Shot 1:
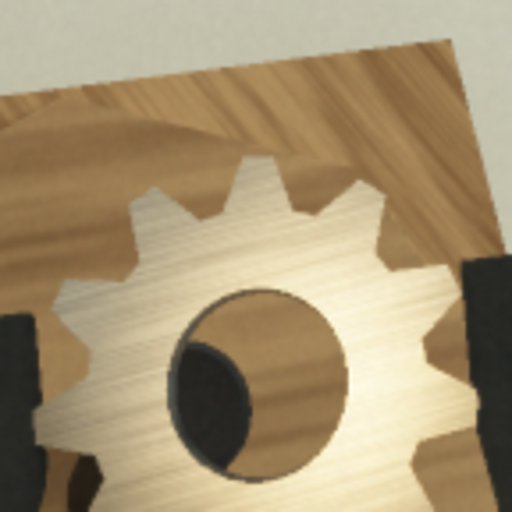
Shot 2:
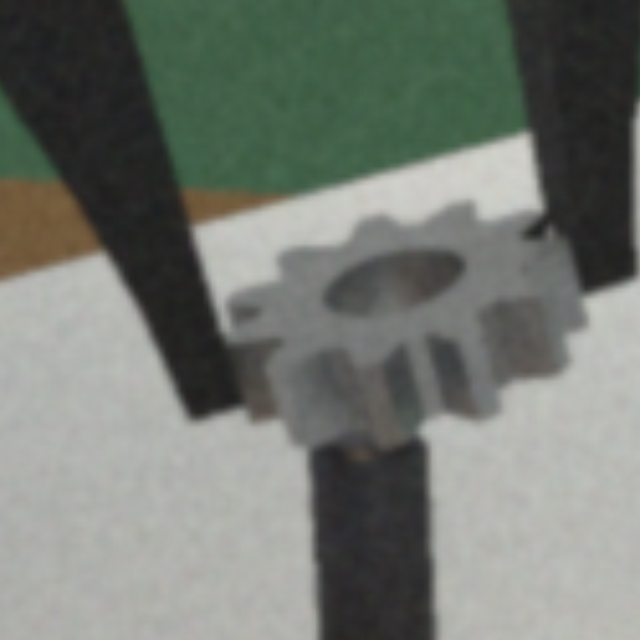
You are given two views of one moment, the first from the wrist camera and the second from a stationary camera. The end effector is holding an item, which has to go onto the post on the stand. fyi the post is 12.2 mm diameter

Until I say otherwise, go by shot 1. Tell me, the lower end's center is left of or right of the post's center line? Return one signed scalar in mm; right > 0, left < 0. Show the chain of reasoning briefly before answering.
Lower end at [261, 383], post at [185, 408]
Gap along the axis ≈ 7.4 mm
Pushed straight on, it lands at [245, 403]
Its miss has a component of 59.5 px right
Scale that way ≈ 11.24 px/mm
Offset = 59.5 / 11.24 = 5.3 mm
Answer: 5.3

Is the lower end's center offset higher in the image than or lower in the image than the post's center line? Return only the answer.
higher

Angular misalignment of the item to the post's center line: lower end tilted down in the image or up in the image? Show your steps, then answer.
Lower end at [261, 383]
10 mm back along its center line: [257, 383]
If it were straight, that would be at [286, 353]
The difference has a component of 29.9 px down in the image
At about 12.94 px/mm, that's 29.9 / 12.94 = 2.3 mm
Its rear end leans asin(2.3 / 10) = 13° that way, so its lower end points up in the image
Answer: up

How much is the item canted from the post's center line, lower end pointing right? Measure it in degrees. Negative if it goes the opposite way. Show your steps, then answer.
Lower end at [261, 383]
10 mm back along its center line: [257, 383]
If it were straight, that would be at [286, 353]
The difference has a component of 26.1 px left
At about 12.23 px/mm, that's 26.1 / 12.23 = 2.1 mm
Its rear end leans asin(2.1 / 10) = 12° that way, so its lower end points right
Answer: 12
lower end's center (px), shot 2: [416, 360]
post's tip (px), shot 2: [367, 435]
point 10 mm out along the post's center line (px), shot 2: [362, 338]
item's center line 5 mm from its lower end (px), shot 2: [404, 316]
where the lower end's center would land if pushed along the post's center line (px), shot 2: [420, 431]
